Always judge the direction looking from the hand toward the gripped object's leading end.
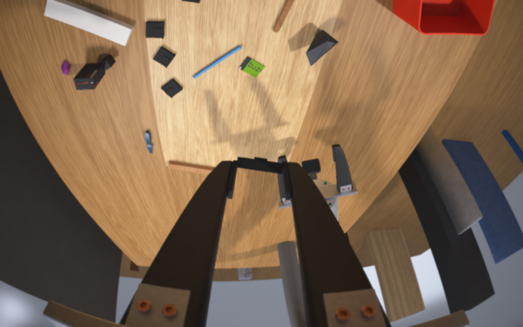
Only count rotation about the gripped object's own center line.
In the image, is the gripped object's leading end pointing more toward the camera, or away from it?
away
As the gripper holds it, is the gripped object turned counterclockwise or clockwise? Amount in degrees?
clockwise, 7°
